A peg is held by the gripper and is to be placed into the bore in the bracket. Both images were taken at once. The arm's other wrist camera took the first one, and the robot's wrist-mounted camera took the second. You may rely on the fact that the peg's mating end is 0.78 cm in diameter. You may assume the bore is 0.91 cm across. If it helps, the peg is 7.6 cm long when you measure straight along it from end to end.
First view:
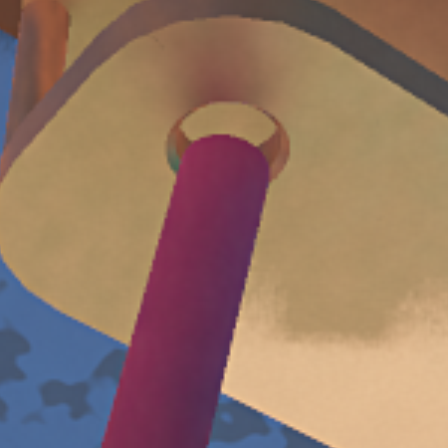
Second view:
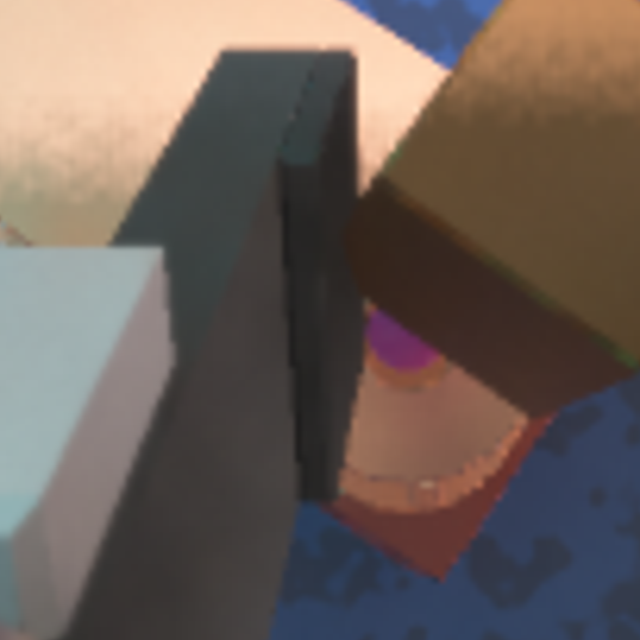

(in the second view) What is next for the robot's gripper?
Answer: Tilt the peg's rear end 8° to the left and 3° toward the top of the picture, pivoting on its tip. Then guide it straight in.
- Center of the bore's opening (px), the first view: (227, 149)
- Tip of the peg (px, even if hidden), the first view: (226, 166)
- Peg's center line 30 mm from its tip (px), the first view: (160, 425)
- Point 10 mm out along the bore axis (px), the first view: (224, 234)
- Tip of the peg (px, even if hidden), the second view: (406, 333)
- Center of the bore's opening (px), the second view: (405, 340)
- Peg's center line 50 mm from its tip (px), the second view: (505, 235)
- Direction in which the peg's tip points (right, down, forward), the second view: [-0.22, 0.25, 0.94]
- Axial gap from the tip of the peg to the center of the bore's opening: 1.6 mm
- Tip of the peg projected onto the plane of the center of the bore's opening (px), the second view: (406, 336)
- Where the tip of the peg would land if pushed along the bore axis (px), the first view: (226, 153)
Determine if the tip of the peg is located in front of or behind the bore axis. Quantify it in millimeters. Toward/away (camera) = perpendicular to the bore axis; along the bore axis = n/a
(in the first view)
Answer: Behind, 0.4 mm
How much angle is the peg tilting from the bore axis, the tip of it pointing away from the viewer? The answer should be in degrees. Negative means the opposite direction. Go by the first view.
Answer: 3
